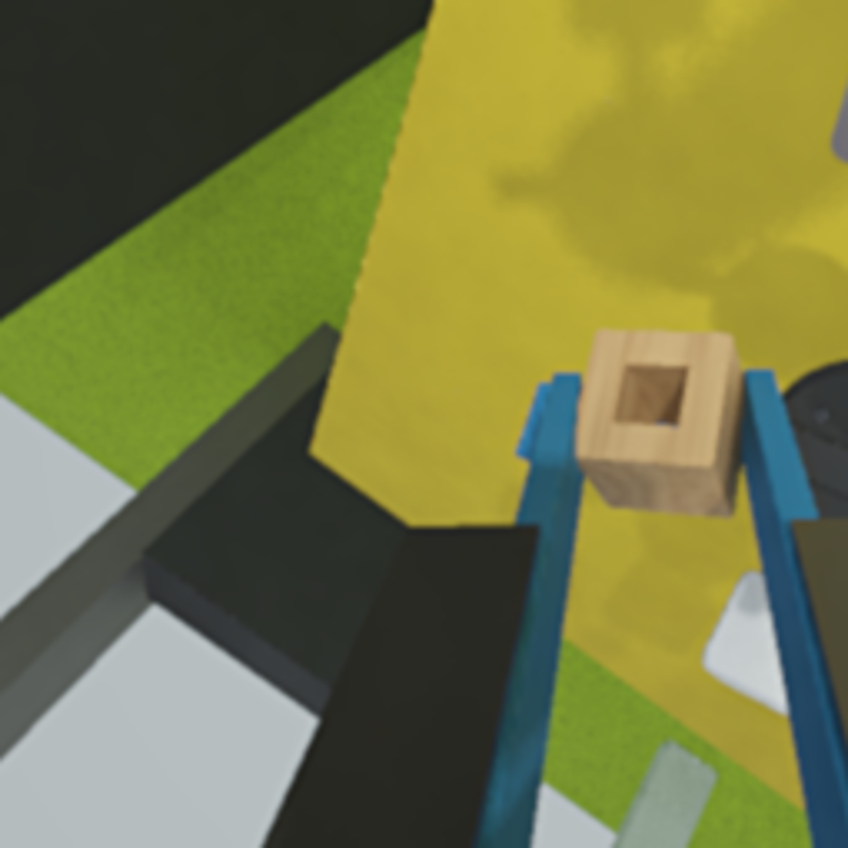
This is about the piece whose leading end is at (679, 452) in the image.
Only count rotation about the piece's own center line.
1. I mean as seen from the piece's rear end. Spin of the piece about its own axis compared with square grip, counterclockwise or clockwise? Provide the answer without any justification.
Clockwise
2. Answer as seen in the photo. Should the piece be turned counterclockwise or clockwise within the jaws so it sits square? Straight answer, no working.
Counterclockwise
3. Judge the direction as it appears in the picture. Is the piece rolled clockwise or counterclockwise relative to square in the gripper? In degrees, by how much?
Clockwise, 11°
